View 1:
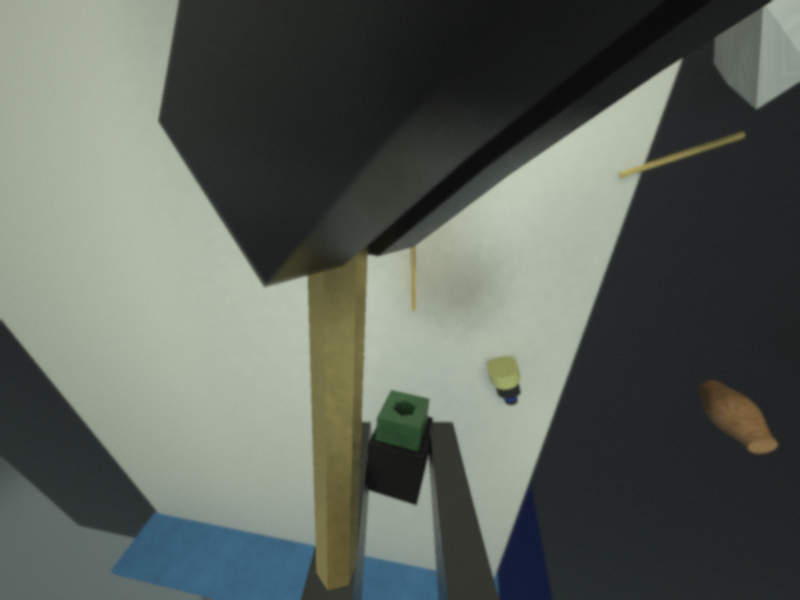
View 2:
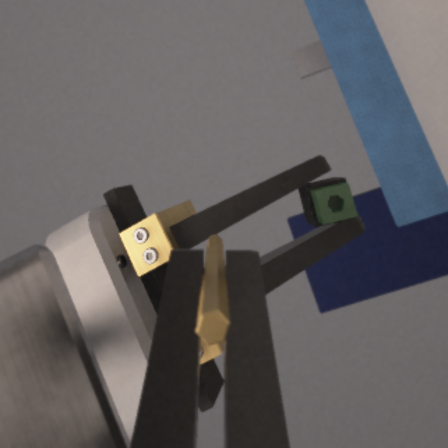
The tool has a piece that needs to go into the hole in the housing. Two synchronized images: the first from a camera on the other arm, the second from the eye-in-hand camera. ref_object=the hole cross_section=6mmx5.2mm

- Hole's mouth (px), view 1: (404, 407)
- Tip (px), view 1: (336, 568)
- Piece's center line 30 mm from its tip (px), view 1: (337, 370)
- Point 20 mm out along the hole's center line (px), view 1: (410, 340)
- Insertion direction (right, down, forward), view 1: [-0.07, 0.94, 0.34]
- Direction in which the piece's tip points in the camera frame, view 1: [-0.07, 0.94, 0.34]
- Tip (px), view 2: (214, 241)
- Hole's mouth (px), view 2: (336, 203)
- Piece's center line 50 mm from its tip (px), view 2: (214, 280)
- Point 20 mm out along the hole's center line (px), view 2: (354, 208)
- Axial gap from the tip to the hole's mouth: 8.0 mm
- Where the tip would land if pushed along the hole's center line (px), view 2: (214, 237)
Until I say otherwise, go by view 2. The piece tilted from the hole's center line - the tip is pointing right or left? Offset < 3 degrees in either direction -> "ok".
ok
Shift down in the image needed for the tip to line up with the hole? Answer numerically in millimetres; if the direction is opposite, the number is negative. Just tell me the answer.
-11.2
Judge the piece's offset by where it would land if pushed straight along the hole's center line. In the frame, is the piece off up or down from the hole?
down
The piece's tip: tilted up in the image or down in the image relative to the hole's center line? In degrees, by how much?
0.0 degrees
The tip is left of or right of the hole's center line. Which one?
Left
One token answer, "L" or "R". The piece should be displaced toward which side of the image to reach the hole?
R
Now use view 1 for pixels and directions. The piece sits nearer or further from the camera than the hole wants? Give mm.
Nearer, 42.4 mm.
